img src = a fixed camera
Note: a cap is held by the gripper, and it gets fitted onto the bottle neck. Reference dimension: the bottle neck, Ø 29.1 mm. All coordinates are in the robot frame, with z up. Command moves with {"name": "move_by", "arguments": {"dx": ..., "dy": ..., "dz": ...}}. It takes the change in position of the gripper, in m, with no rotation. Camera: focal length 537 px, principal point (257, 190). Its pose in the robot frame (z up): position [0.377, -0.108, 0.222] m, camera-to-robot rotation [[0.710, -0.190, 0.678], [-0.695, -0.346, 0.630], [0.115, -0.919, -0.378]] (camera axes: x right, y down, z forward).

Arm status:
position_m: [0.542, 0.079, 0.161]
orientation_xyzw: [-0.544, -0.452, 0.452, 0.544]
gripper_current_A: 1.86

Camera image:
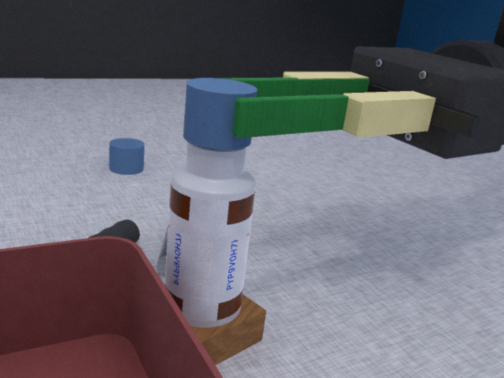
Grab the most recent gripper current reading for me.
1.86 A
